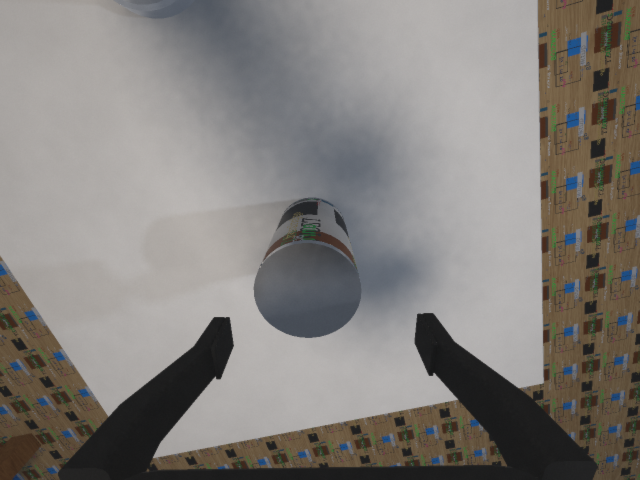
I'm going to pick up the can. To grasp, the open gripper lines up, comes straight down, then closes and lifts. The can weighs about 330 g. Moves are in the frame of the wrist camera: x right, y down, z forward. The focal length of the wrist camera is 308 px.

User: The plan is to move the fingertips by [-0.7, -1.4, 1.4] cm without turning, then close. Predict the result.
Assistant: The fingers miss it, and close on air.
